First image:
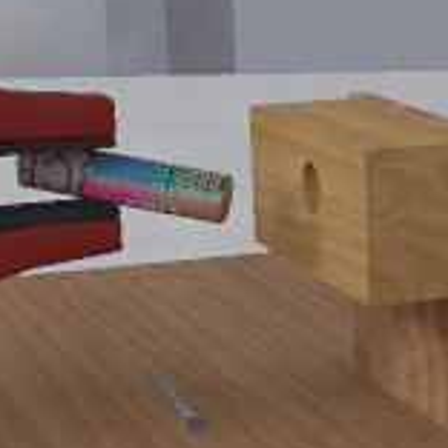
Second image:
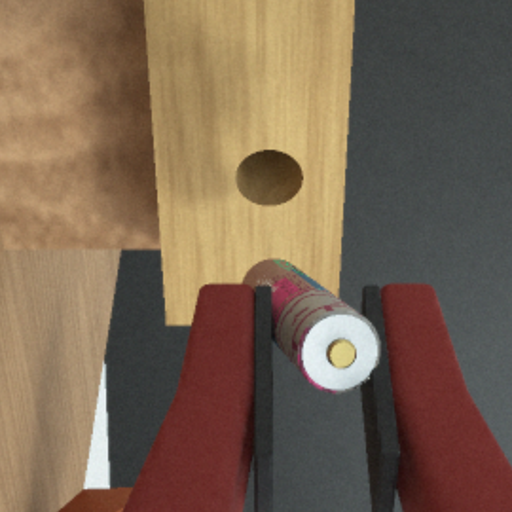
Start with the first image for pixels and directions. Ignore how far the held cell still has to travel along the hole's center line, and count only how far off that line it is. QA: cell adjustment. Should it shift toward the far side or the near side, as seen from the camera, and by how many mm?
Far side, 7.2 mm
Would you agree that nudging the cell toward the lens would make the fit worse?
Yes
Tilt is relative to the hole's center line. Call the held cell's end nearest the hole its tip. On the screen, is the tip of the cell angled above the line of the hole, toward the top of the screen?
No
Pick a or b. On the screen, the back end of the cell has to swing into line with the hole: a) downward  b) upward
a
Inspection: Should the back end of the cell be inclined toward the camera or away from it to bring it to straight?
The back end should be inclined 28° toward the camera.
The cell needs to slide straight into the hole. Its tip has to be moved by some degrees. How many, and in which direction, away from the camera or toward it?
28 degrees, away from the camera.
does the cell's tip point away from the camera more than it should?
no
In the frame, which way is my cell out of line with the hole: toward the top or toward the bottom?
bottom
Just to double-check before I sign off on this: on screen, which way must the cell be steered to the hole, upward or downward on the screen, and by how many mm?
Upward, 0.9 mm
